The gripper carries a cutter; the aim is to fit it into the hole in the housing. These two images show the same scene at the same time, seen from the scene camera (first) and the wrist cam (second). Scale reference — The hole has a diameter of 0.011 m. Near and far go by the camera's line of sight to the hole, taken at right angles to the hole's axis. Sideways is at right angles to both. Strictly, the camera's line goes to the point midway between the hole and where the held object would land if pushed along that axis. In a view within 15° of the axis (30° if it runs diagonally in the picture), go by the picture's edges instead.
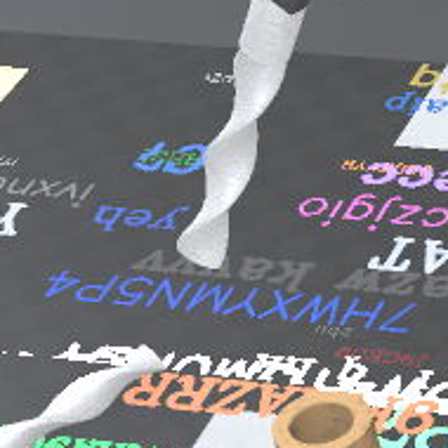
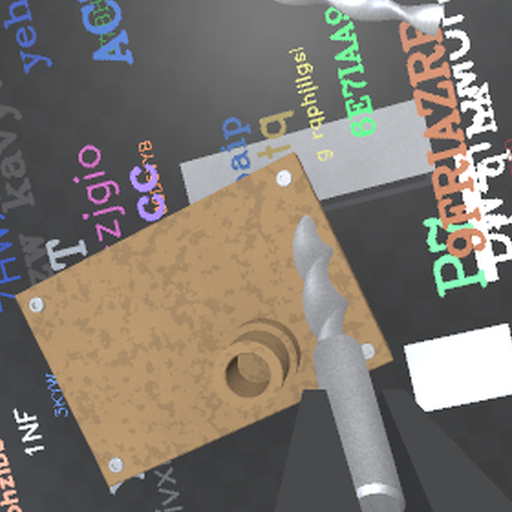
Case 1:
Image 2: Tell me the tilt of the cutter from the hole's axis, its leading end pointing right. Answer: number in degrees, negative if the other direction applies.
-9
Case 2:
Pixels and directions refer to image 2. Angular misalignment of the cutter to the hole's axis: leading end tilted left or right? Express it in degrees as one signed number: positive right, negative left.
-9
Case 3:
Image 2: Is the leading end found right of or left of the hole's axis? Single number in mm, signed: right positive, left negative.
+15.1
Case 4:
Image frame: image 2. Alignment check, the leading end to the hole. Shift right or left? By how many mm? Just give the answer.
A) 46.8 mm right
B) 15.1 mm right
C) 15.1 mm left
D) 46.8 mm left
C
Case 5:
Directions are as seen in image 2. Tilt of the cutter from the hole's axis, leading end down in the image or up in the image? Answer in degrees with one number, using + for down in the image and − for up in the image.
-25
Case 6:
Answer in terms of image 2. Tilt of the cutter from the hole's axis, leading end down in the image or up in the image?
up
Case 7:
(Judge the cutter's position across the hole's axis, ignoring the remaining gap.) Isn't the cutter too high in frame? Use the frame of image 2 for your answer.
Yes
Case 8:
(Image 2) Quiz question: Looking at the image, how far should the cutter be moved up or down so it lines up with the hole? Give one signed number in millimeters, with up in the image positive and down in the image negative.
-35.0 mm
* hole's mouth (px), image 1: (321, 422)
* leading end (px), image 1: (198, 256)
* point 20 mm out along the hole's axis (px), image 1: (297, 331)
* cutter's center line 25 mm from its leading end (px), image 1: (231, 153)
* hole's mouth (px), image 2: (247, 376)
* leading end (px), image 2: (308, 232)
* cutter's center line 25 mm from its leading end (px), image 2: (321, 288)
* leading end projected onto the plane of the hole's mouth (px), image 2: (312, 232)
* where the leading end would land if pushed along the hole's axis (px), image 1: (218, 323)
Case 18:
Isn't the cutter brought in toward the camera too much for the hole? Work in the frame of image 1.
No
